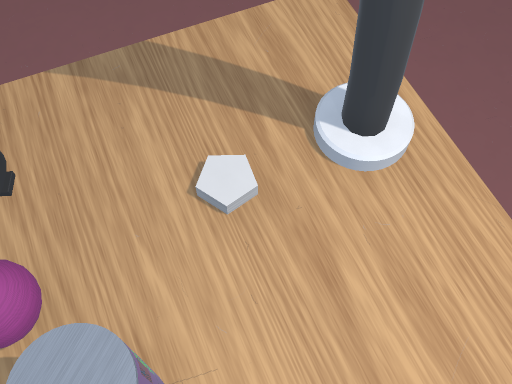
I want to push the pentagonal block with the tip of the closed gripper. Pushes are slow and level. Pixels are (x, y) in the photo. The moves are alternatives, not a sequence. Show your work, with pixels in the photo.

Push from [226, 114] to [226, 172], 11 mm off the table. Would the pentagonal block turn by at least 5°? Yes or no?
Center of mass: [227, 181]
The line of the push goes through the center of mass.
That leaves almost no lever to turn it.
Answer: No

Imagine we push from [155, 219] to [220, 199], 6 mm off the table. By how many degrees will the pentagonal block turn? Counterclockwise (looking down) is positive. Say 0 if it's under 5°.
Center of mass: [227, 181]
Looking along the push, its line passes 14 mm right of the center of mass.
Pushing on the right turns it counterclockwise.
Answer: 22
